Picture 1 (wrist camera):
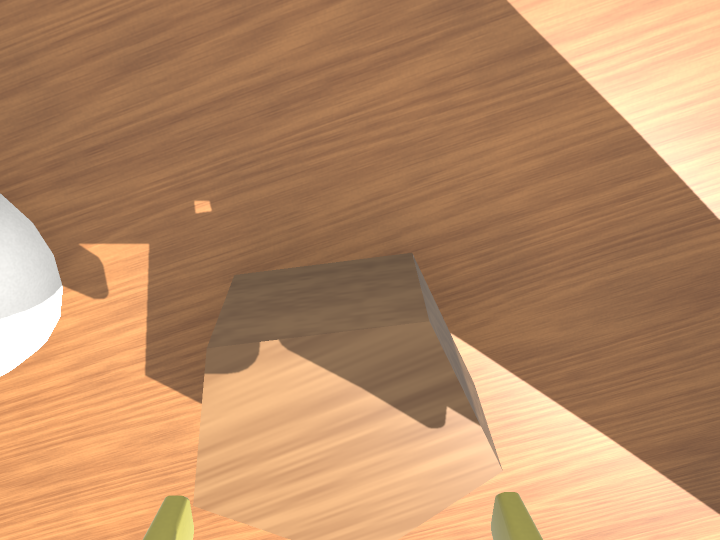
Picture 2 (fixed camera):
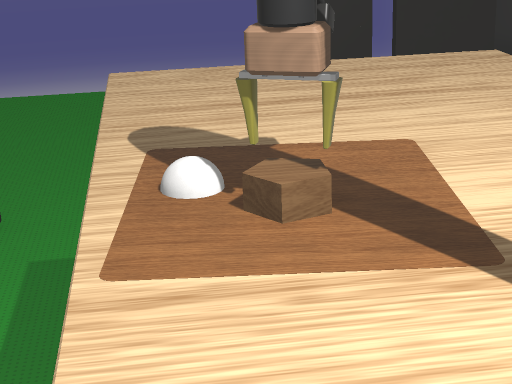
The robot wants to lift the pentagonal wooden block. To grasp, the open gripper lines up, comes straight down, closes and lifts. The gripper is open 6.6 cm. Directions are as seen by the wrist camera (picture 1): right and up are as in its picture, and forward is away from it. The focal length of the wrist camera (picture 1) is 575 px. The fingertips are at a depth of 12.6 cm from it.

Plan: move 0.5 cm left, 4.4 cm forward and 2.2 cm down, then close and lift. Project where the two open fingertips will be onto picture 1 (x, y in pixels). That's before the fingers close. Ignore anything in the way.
(218, 523) and (441, 520)

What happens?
It slips out as the fingers close.

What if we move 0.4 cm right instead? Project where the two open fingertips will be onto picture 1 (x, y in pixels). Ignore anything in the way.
(211, 514) and (511, 511)

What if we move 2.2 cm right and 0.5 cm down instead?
(293, 536) and (593, 532)

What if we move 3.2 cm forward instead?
(225, 465) and (466, 463)
